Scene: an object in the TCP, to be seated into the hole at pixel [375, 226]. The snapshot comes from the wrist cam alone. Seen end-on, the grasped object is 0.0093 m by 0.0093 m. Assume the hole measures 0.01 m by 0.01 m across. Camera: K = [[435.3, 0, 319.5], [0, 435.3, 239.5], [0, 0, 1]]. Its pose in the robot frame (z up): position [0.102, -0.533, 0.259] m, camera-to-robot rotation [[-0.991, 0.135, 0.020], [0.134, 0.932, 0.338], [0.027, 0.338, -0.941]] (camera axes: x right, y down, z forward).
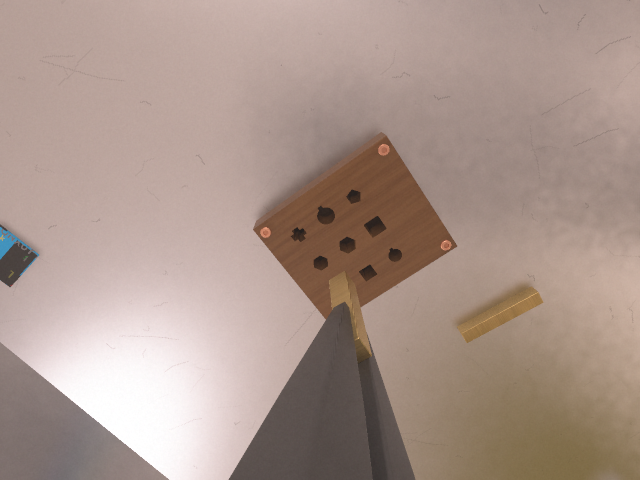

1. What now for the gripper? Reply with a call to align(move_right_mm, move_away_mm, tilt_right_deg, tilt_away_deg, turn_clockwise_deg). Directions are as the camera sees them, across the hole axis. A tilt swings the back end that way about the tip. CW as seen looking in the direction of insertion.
align(25.2, -1.7, 0, -1, -2)
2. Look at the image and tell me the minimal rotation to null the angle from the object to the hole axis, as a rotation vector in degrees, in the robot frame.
[1, 0, 0]
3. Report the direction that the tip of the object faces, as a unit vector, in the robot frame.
[0.00, -0.01, -1.00]
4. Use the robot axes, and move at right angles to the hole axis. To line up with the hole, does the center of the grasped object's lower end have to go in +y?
no
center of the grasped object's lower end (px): (341, 282)
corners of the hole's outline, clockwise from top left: (363, 225), (377, 215), (386, 228), (372, 238)
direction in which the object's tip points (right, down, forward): [-0.03, -0.35, 0.94]
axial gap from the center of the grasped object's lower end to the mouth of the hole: 55.4 mm
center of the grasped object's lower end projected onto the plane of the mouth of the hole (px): (334, 242)
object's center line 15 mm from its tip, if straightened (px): (344, 297)
